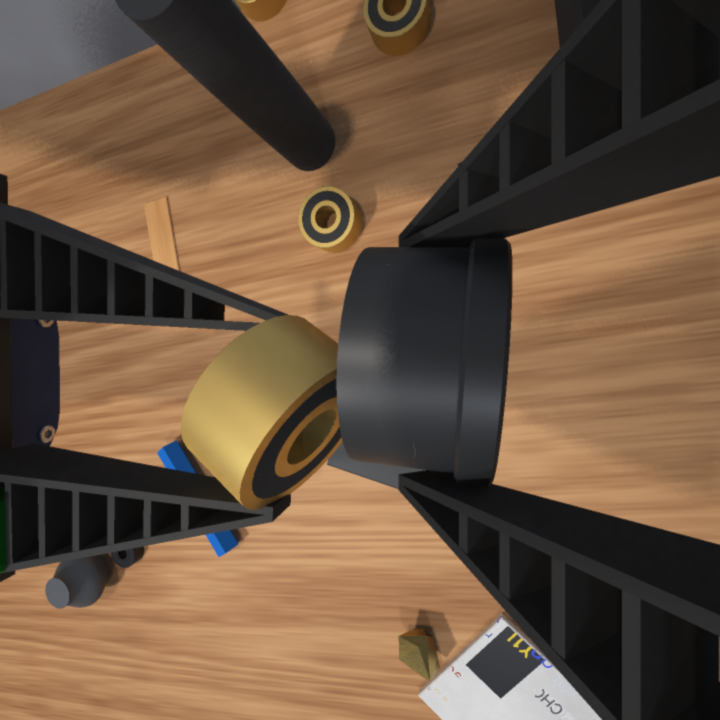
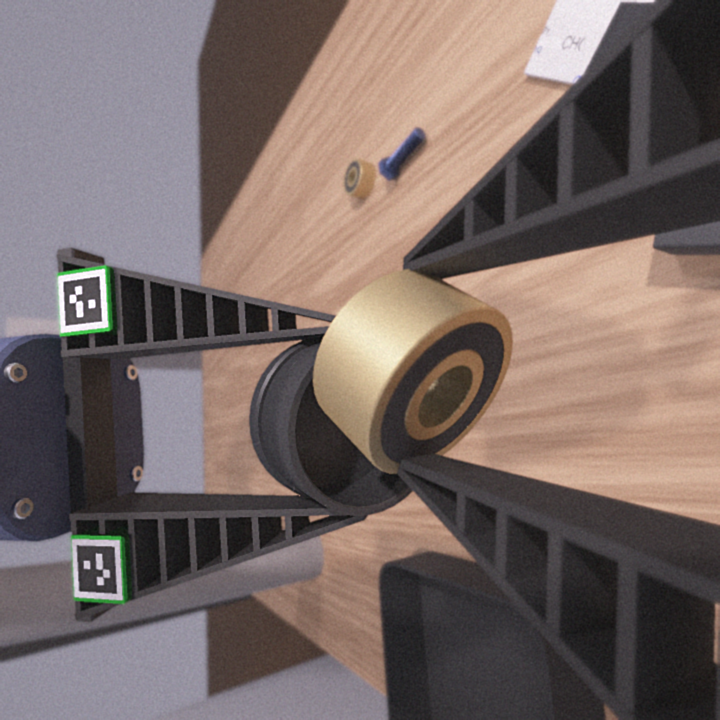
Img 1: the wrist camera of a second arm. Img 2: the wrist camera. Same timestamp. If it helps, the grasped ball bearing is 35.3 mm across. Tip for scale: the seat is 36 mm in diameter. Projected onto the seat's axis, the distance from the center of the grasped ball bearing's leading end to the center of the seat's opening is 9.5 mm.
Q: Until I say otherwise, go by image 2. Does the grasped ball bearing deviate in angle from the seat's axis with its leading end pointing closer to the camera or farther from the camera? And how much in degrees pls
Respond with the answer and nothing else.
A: 16° closer

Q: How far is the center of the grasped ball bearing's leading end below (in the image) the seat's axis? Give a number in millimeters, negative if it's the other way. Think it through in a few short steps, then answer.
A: Leading end at (387, 351), seat at (372, 426)
Gap along the axis ≈ 9.5 mm
Pushed straight in, it lands at (364, 352)
Its miss has a component of 72.5 px up in the image
Scale that way ≈ 4.47 px/mm
Offset = 72.5 / 4.47 = 16.2 mm
So: -16.2

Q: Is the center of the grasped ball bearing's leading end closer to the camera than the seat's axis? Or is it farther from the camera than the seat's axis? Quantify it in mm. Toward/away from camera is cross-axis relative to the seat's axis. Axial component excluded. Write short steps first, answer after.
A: Image 2: leading end at (387, 351), seat at (372, 426)
Image 1: leading end at (312, 437), seat at (367, 355)
Let g be the gap along the axis, d the offset away from image 2's camera, and s the offset downward in image 2
s ≈ -16.2 mm
In image 2 it looks -0.4 mm out along the axis: 0.53 g + 0.84 d + 0.13 s = -0.4
In image 1 it looks 9.6 mm out along the axis: 0.97 g - 0.22 d + 0.03 s = 9.6
Solving: g = 9.5 mm, d = -4.0 mm
So: 4.0 mm closer
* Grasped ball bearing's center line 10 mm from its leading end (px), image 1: (277, 406)
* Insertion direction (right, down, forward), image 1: [0.97, 0.07, -0.24]
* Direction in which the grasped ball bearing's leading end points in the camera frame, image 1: [0.74, 0.56, -0.36]
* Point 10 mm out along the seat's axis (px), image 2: (397, 432)
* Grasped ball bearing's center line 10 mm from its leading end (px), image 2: (420, 377)
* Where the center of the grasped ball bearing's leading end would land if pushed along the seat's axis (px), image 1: (360, 442)
